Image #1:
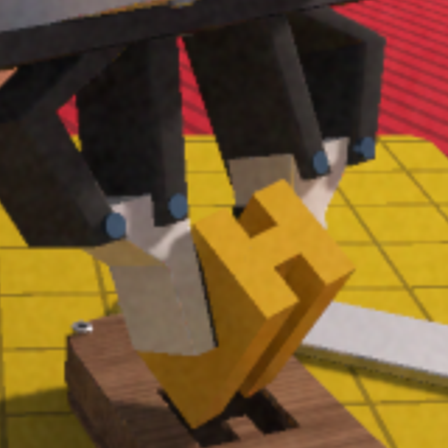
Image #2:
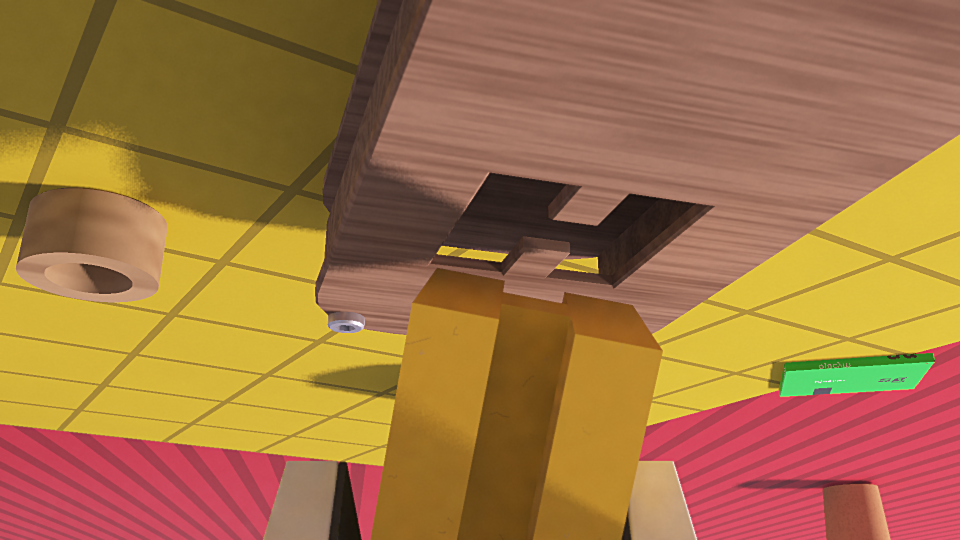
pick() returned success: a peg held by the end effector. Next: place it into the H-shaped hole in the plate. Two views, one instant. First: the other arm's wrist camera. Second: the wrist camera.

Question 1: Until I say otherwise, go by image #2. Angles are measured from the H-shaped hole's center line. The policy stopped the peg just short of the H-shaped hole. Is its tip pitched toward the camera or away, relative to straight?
Its tip is pitched toward the camera.
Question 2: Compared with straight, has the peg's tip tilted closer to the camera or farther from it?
Closer to the camera.
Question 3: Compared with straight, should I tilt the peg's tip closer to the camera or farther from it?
Farther from the camera.
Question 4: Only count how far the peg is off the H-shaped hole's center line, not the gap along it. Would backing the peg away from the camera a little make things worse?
No
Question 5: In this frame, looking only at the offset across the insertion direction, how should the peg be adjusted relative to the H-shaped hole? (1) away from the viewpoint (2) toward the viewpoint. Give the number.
1
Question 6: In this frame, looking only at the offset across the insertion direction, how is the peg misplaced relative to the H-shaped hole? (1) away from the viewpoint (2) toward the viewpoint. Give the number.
2
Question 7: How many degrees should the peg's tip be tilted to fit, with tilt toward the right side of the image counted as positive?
-13°
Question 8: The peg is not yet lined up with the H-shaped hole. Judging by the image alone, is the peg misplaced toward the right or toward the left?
Toward the left
